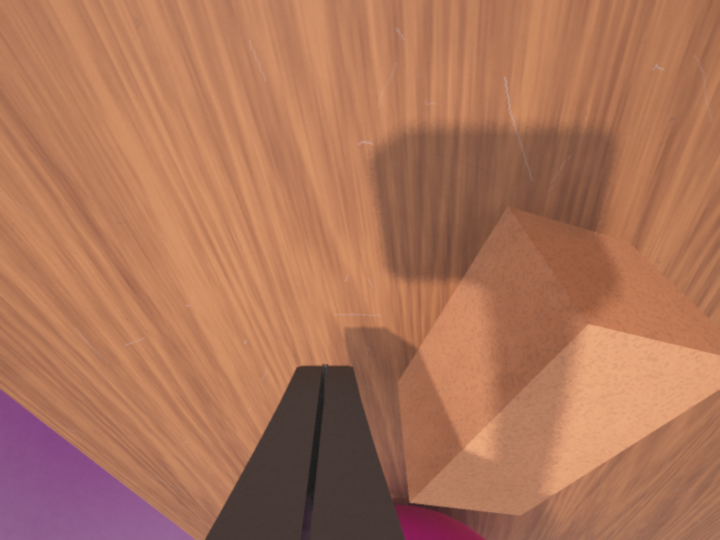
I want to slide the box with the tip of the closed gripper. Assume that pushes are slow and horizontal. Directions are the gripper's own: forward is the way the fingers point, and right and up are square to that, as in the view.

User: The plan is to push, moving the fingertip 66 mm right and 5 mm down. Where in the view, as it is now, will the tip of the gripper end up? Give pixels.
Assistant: [558, 382]

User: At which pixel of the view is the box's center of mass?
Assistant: [514, 376]

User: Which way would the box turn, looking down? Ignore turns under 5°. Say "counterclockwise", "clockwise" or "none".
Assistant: clockwise

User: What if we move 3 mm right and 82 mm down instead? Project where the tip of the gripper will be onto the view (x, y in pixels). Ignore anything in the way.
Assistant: [343, 492]

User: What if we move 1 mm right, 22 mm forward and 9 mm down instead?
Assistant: [336, 334]

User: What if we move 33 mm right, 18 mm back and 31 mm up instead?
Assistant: [491, 350]

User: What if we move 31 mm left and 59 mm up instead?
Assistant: [129, 164]

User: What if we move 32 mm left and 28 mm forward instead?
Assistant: [236, 301]

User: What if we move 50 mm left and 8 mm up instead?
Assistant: [133, 352]

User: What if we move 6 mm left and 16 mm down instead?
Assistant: [310, 403]
